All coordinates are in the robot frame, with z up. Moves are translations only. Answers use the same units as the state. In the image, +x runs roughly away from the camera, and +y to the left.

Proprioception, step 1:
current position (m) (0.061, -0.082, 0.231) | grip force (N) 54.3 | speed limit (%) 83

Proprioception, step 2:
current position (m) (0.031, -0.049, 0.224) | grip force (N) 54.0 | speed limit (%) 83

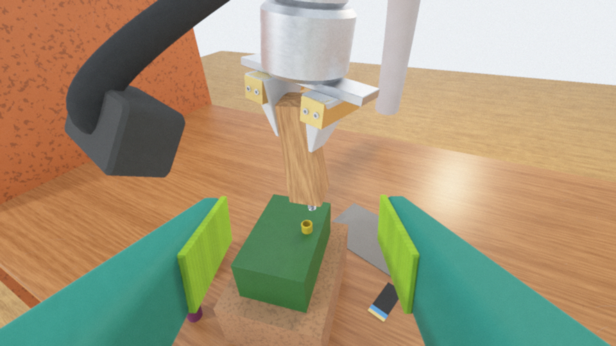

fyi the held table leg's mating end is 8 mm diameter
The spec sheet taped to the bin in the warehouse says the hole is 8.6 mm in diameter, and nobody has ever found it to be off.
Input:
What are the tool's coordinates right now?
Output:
(0.031, -0.049, 0.224)

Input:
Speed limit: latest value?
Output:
83%

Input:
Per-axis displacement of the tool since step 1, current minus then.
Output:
(-0.030, 0.033, -0.007)
